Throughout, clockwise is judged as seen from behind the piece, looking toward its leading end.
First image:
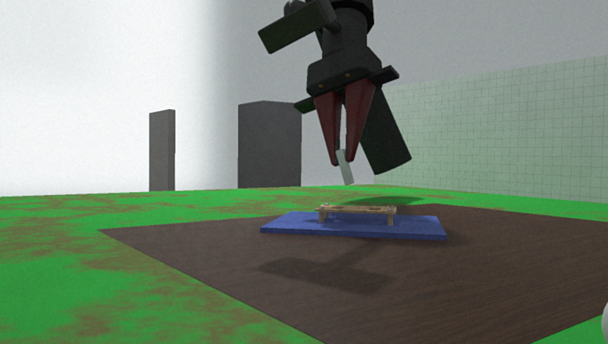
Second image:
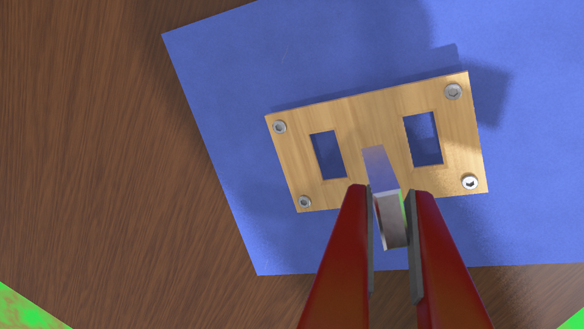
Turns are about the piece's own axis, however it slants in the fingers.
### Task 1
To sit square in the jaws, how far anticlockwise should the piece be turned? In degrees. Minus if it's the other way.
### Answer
-19
